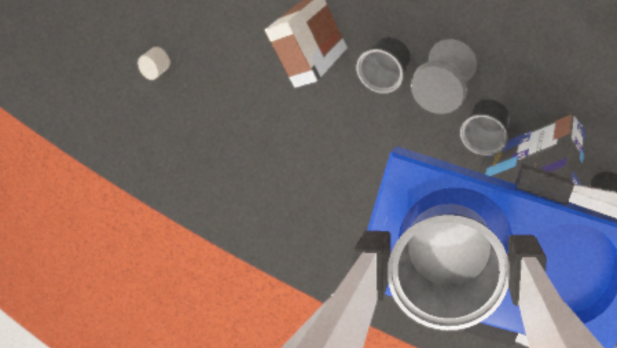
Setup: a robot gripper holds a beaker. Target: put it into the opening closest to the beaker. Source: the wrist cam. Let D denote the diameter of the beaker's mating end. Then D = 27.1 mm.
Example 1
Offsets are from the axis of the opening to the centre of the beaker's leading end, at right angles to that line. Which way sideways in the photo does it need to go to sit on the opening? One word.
right

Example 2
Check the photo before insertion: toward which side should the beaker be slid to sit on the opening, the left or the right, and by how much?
The right, 1.9 mm

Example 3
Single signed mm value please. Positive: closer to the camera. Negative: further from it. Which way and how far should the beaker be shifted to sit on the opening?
-2.3

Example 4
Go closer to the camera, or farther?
Farther.

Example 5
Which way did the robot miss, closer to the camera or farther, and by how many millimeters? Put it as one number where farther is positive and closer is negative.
-2.3 mm
